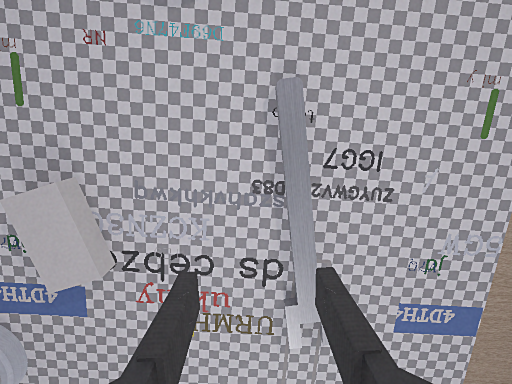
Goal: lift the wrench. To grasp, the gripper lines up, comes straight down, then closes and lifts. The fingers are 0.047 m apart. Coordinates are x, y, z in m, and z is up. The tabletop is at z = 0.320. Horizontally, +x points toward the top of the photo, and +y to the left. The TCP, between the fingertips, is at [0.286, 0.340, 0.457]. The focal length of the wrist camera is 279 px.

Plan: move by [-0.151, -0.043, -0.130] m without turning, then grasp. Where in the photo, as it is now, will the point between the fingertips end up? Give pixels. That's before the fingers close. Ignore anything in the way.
[298, 351]

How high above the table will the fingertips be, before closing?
0.007 m

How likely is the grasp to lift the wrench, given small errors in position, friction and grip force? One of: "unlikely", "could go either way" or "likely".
unlikely

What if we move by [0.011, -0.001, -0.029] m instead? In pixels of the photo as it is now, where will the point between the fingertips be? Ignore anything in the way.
[257, 235]

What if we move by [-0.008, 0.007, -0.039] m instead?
[242, 262]

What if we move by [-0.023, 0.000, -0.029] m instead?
[256, 296]

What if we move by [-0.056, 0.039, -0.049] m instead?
[192, 325]

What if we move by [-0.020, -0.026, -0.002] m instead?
[318, 327]

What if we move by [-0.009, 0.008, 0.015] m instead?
[235, 335]

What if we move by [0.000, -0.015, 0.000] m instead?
[293, 288]

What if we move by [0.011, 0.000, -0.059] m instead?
[255, 217]
